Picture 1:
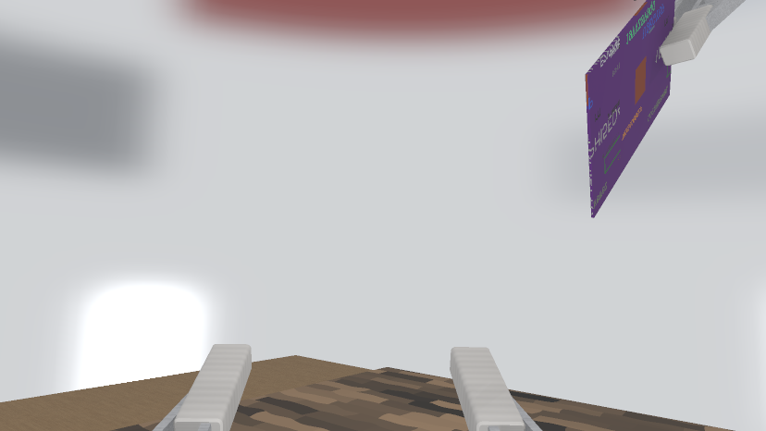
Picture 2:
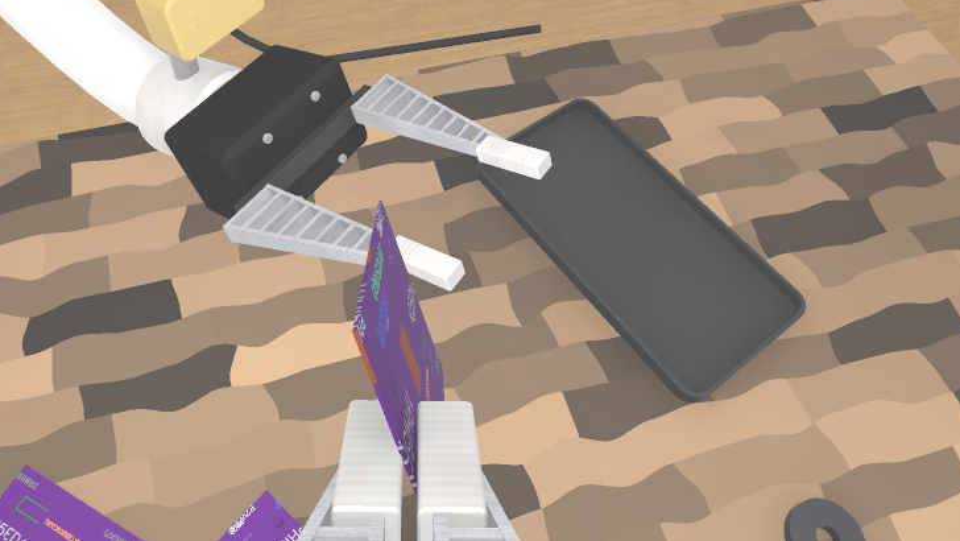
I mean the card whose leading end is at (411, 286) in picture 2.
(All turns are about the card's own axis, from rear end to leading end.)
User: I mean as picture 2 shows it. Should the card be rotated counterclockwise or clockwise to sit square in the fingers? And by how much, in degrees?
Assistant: clockwise, 19.7°
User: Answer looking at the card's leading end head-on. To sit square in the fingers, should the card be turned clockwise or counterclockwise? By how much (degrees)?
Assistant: counterclockwise, 19.7°
